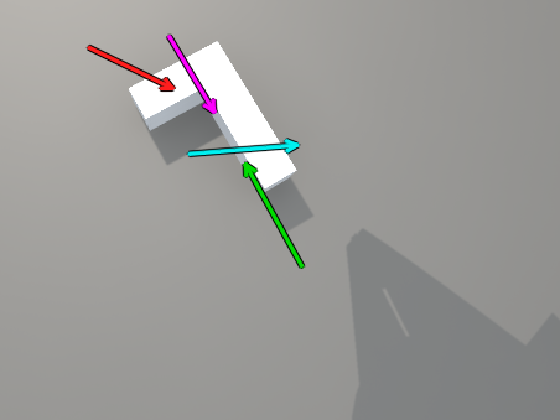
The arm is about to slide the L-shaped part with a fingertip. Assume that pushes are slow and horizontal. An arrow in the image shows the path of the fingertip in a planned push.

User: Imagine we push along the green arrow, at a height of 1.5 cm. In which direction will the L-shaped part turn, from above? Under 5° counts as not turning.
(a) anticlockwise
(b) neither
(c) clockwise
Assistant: b
